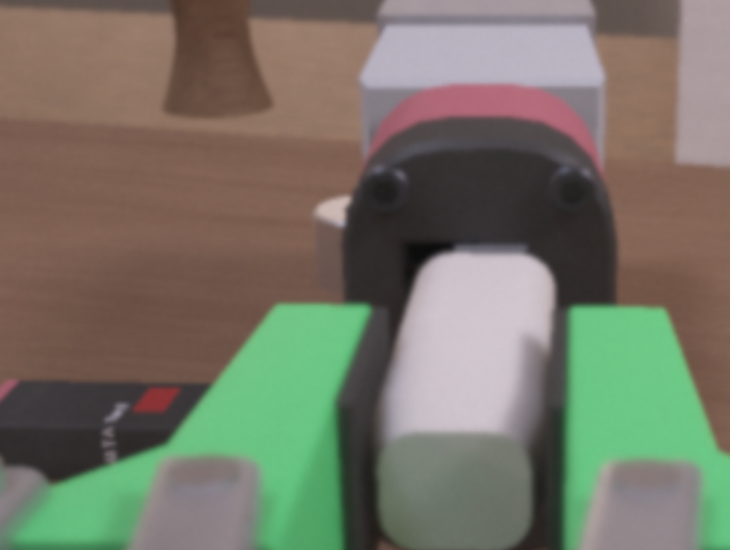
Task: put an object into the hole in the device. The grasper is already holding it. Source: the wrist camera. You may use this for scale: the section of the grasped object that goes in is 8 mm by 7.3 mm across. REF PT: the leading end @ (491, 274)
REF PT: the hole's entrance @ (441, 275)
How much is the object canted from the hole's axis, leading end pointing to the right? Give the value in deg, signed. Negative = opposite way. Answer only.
2.6
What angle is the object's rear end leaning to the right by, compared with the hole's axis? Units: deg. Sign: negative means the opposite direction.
-2.6
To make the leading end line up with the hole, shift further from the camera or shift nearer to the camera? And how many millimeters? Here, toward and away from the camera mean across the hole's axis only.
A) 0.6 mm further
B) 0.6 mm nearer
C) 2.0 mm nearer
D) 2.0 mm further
A
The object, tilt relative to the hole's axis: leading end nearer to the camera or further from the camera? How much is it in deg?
Nearer, 0.3°
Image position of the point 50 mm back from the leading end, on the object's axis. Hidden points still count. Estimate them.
(458, 470)
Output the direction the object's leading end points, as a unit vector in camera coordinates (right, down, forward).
[0.00, -0.34, 0.94]
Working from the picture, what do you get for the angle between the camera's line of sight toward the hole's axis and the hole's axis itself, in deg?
18.8°
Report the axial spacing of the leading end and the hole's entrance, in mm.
0.3 mm
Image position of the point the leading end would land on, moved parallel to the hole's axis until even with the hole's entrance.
(491, 273)
